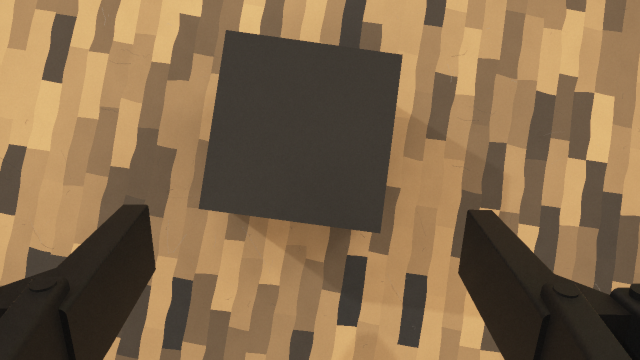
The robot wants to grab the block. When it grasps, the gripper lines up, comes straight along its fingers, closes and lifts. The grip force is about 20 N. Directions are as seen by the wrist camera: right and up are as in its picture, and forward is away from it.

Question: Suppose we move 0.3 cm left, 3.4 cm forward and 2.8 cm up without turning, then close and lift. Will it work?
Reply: Yes

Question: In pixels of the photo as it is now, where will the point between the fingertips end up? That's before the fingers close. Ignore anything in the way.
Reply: (301, 149)

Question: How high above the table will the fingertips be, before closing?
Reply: 3.5 cm
